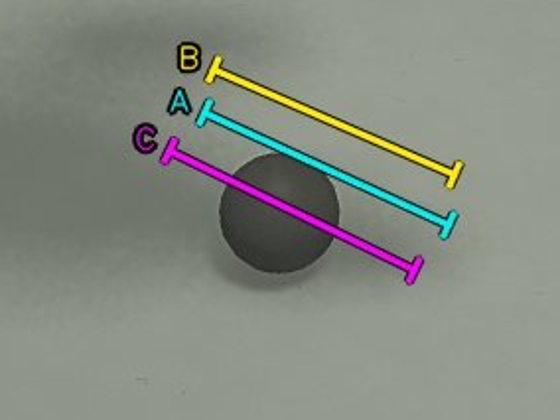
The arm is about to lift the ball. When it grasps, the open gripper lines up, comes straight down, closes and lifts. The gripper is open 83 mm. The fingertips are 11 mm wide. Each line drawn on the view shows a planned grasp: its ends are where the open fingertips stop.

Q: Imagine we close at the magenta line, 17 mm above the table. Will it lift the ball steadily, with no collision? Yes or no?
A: Yes
